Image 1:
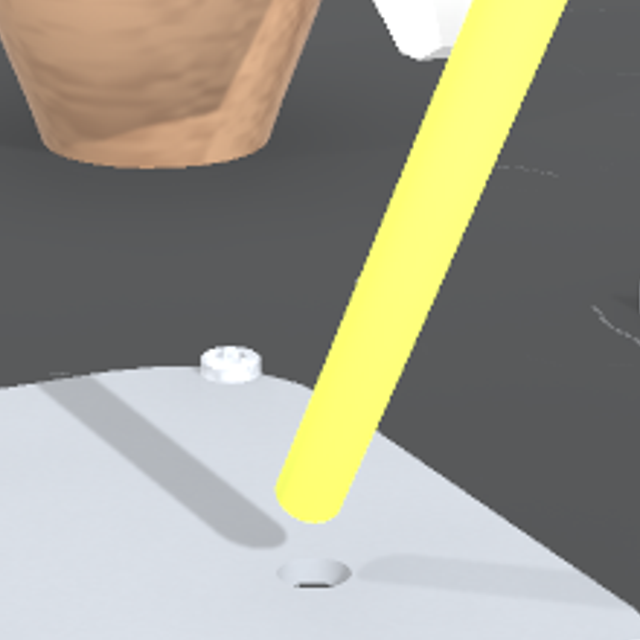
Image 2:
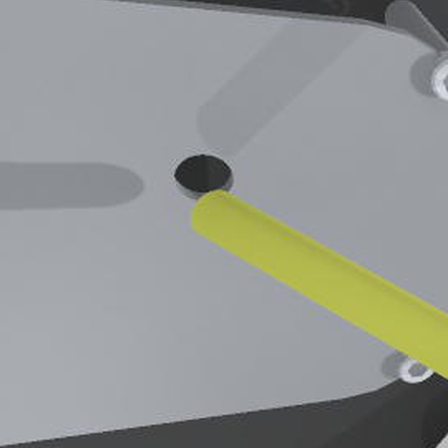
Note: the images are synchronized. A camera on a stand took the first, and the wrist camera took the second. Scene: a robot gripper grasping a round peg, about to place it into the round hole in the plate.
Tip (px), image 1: (308, 495)
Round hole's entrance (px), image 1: (314, 572)
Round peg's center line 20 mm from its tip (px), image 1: (378, 330)
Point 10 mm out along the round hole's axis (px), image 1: (316, 458)
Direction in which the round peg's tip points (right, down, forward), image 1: [-0.23, 0.48, 0.85]
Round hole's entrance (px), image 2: (204, 178)
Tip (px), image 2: (212, 213)
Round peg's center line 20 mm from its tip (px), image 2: (344, 287)
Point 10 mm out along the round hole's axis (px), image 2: (213, 220)
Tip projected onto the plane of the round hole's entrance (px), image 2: (206, 183)
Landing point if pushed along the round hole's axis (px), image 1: (307, 575)

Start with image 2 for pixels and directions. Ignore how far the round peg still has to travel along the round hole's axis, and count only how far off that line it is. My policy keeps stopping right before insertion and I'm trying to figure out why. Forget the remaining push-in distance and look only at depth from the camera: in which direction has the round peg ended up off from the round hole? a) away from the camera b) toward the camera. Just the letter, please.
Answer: a

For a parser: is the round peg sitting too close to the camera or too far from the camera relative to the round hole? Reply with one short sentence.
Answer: It is too far from the camera.

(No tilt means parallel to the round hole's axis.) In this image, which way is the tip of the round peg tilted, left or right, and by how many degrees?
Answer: Left, 32 degrees

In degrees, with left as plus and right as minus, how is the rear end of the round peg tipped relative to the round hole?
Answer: -32°

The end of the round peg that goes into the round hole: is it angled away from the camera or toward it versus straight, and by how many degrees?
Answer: Toward the camera, 5°

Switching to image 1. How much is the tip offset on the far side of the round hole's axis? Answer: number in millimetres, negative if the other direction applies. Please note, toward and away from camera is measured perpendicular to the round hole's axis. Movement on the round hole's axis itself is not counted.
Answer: -0.5

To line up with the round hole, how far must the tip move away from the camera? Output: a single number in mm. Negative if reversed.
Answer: +0.5
